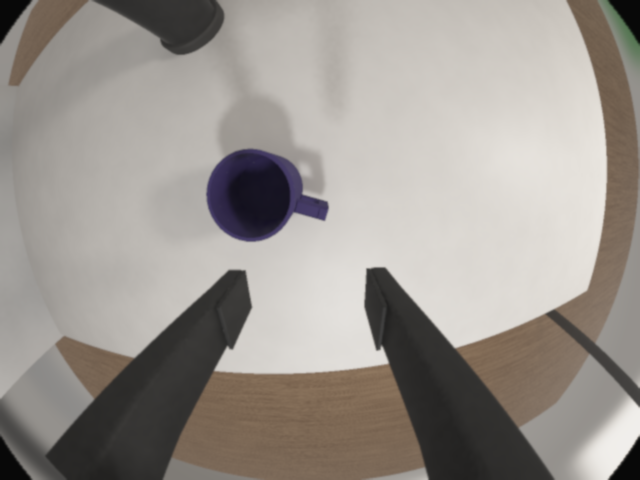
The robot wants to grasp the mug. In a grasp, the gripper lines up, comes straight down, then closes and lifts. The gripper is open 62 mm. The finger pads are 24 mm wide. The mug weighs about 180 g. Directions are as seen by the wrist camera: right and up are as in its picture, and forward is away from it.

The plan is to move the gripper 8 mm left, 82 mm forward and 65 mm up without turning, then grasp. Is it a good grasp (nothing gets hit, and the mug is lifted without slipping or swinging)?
Yes.

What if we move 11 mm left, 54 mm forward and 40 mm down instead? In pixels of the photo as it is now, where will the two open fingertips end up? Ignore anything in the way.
(258, 323) and (336, 323)

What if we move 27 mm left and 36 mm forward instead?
(228, 277) and (314, 277)

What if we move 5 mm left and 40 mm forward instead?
(259, 277) and (346, 276)

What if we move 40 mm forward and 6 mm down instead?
(266, 285) and (353, 284)
